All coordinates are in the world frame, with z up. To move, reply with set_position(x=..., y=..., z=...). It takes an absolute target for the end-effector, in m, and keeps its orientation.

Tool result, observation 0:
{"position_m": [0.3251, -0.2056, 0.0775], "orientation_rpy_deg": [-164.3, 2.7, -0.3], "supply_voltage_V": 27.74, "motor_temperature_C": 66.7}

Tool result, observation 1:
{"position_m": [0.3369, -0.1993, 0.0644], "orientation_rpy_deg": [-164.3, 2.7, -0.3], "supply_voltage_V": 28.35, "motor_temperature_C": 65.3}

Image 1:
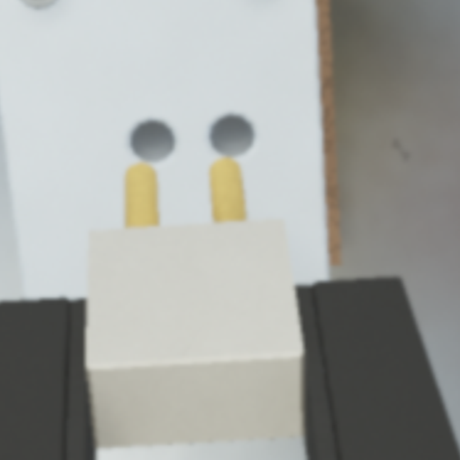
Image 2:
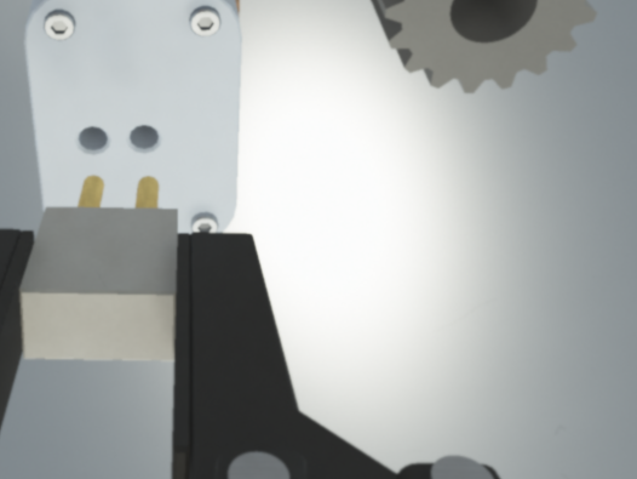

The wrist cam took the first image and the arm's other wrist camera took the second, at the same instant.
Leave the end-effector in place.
set_position(x=0.3369, y=-0.1993, z=0.0644)
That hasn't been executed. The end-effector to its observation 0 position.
set_position(x=0.3251, y=-0.2056, z=0.0775)
